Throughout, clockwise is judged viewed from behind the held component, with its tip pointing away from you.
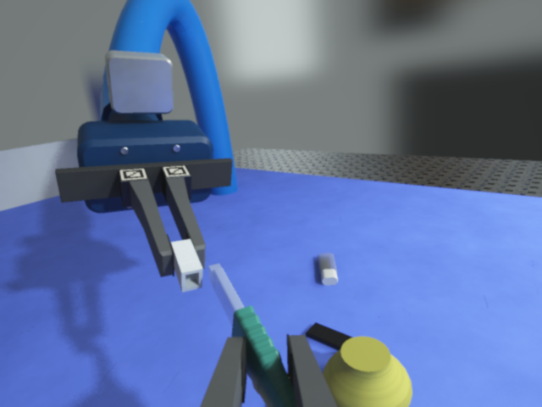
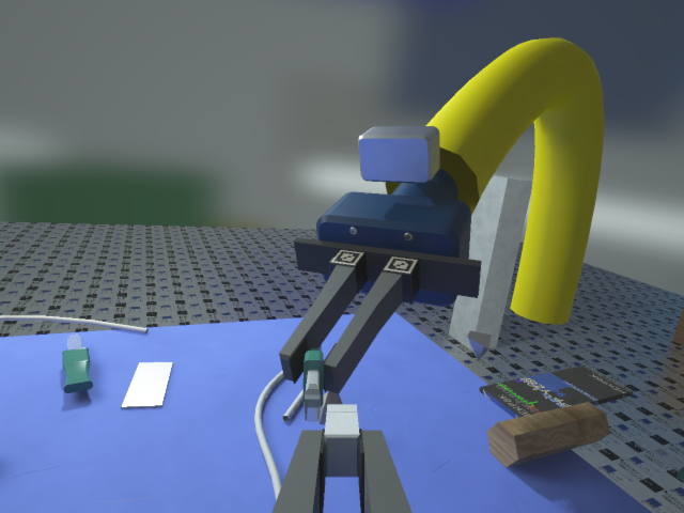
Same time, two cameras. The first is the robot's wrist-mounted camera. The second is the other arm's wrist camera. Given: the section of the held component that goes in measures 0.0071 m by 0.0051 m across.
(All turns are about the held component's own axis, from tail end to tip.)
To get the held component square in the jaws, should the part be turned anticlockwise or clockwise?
Anticlockwise
